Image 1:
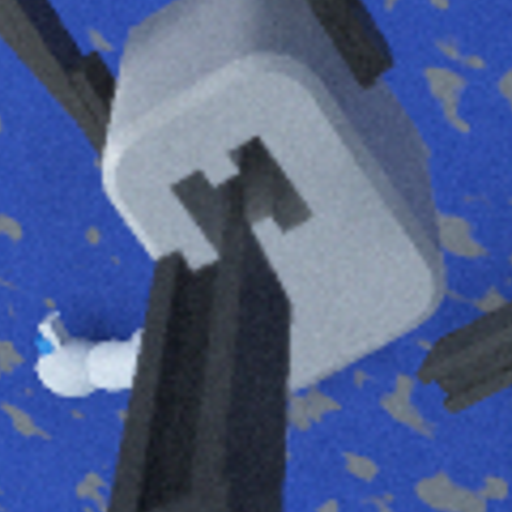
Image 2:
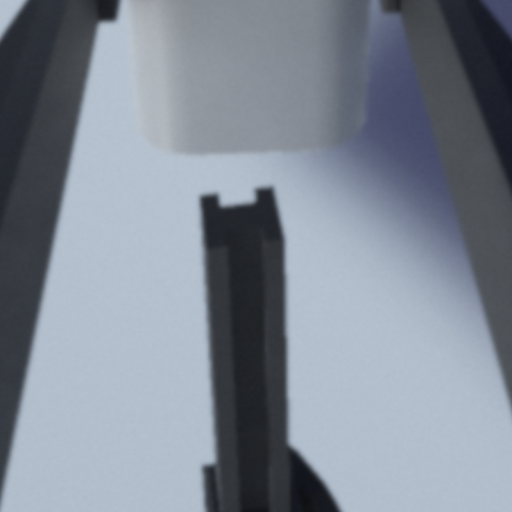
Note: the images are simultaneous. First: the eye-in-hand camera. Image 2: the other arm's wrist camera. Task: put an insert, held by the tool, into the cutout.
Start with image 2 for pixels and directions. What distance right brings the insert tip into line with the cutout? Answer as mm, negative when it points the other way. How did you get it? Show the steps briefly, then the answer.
Leading end at x=241, y=216, cutout at x=243, y=83
Gap along the axis ≈ 20.9 mm
Pushed straight in, it lands at x=237, y=93
Its miss has a component of 5.5 px left
Scale that way ≈ 8.18 px/mm
Offset = 5.5 / 8.18 = 0.7 mm
=> 0.7
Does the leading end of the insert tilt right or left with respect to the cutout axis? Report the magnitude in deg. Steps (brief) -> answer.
Leading end at x=241, y=216
50 mm back along its center line: x=251, y=471
If it were straight, that would be at x=247, y=453
The difference has a component of 3.1 px right
At about 6.65 px/mm, that's 3.1 / 6.65 = 0.5 mm
Its rear end leans asin(0.5 / 50) = 1° that way, so its leading end points left
=> 1 degree left
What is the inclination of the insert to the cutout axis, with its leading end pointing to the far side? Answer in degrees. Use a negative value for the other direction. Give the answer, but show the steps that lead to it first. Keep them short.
Leading end at x=241, y=216
50 mm back along its center line: x=251, y=471
If it were straight, that would be at x=247, y=453
The difference has a component of 18.4 px to the near side
At about 6.16 px/mm, that's 18.4 / 6.16 = 3.0 mm
Its rear end leans asin(3.0 / 50) = 3° that way, so its leading end points to the far side
=> 3
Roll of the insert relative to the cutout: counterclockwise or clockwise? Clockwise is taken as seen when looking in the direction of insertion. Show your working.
Across its leading end, its midline runs from x=202, y=221 to x=279, y=211
Matched to the cutout, that would run from x=202, y=218 to x=279, y=214
So it's rolled about 6° clockwise
=> clockwise
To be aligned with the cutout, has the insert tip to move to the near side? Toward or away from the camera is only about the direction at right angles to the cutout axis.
no
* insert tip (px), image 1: x=224, y=281
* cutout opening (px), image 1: x=242, y=201
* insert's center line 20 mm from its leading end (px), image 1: x=213, y=371
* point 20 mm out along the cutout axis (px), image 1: x=239, y=286
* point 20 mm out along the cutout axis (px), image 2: x=245, y=201
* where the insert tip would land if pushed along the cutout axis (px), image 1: x=228, y=192
